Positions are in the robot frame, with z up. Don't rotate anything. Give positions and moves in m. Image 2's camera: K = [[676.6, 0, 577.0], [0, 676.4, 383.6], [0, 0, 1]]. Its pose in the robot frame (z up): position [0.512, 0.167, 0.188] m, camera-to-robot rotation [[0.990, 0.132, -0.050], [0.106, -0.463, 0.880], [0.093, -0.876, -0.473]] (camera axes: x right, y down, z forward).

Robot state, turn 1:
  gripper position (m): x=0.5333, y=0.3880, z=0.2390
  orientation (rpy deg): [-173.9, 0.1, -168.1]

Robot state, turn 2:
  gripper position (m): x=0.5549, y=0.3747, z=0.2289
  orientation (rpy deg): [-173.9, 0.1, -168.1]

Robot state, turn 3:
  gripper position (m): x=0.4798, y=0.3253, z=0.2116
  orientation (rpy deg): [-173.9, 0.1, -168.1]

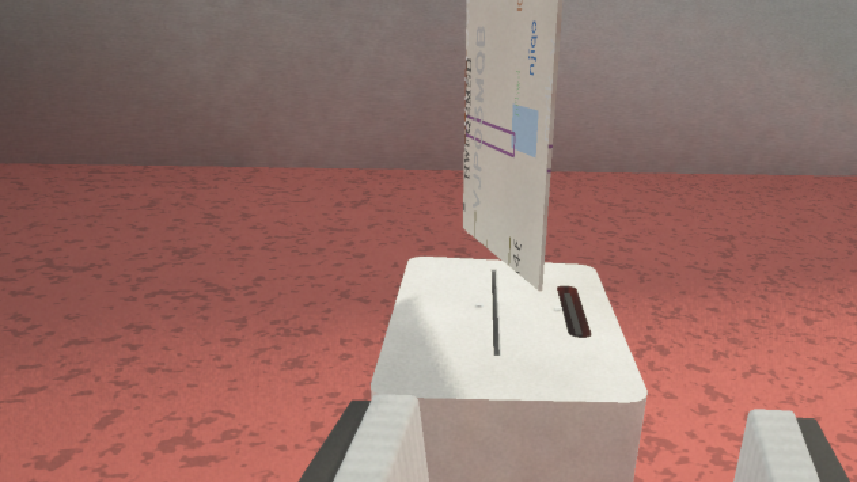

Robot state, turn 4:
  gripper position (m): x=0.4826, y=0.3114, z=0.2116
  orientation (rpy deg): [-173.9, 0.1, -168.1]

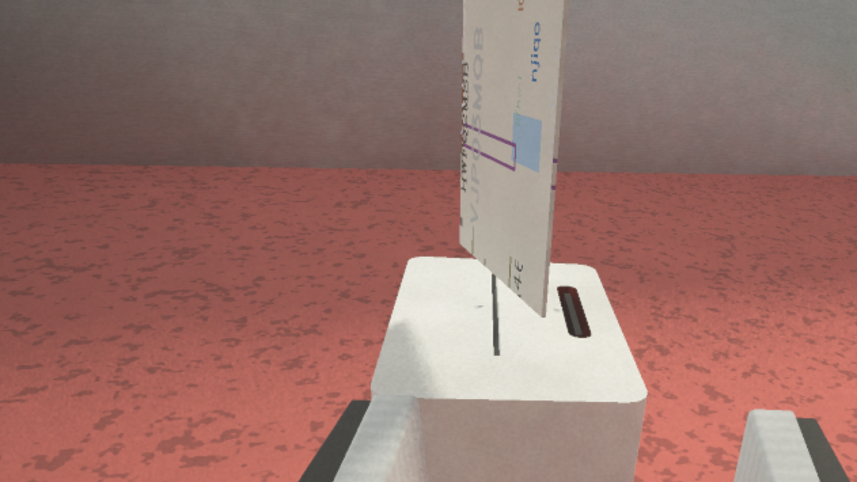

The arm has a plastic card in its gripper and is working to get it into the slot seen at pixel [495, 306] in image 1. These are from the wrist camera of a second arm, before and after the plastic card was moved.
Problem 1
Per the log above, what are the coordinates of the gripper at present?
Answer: x=0.4826, y=0.3114, z=0.2116
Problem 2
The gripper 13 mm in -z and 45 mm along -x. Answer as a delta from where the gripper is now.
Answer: x=-0.0450, y=0.0000, z=-0.0130
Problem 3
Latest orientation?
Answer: [-173.9, 0.1, -168.1]
